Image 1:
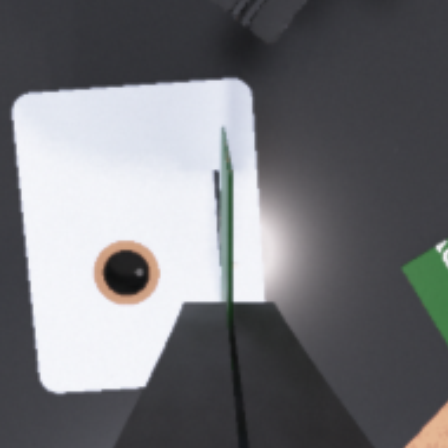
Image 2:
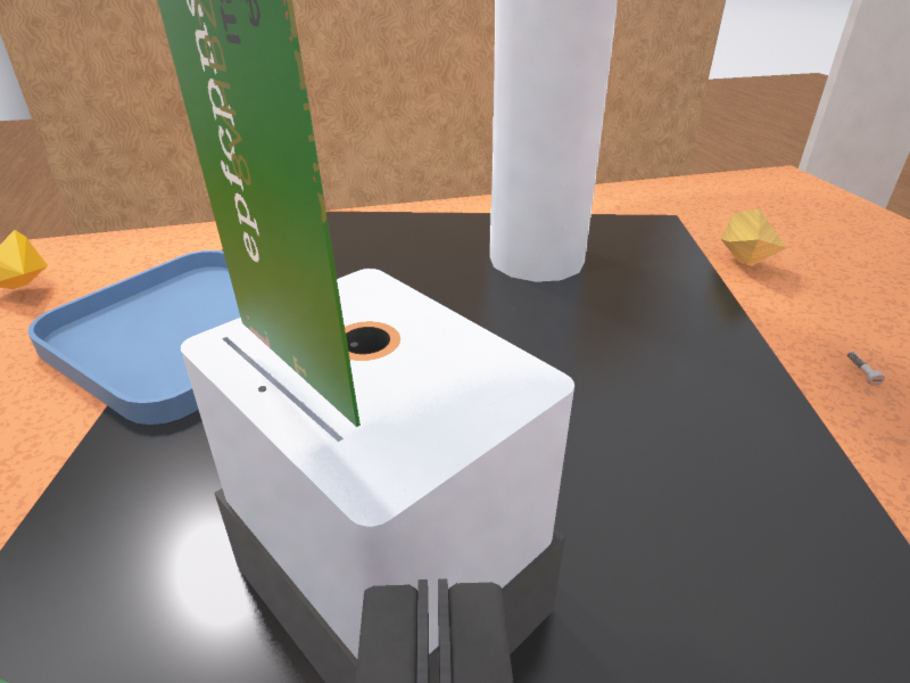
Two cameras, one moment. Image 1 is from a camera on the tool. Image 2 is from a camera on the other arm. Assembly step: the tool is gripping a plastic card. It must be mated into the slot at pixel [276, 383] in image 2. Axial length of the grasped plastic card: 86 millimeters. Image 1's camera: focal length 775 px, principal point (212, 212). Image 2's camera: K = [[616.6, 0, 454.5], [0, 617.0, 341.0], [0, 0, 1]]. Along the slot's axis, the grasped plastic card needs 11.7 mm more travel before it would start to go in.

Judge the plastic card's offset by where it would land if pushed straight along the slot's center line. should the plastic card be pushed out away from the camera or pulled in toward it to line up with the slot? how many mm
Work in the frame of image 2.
pushed out away from the camera, 12 mm

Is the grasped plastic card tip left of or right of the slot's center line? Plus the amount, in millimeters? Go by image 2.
4 mm right

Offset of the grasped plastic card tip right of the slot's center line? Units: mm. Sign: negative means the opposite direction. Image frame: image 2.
4

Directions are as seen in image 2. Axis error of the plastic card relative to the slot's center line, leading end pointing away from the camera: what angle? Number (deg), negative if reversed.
-3

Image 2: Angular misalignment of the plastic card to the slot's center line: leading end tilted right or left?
right

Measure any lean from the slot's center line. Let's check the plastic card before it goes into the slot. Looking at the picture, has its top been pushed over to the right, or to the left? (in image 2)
Left

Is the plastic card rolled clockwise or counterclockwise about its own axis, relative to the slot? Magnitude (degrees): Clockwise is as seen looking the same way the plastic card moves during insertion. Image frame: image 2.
4° clockwise
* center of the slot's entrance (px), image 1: (222, 266)
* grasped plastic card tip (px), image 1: (222, 228)
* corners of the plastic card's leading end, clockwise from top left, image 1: (221, 131), (224, 131), (223, 321), (220, 321)
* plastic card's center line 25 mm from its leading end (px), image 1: (223, 251)
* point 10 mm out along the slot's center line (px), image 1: (222, 274)
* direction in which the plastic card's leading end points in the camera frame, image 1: [0.00, -0.19, 0.98]
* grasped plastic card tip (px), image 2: (293, 368)
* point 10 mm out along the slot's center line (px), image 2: (269, 349)
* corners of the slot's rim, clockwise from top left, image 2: (222, 339), (228, 337), (341, 436), (335, 439)
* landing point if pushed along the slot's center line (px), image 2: (300, 408)
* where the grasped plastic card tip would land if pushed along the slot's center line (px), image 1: (222, 222)
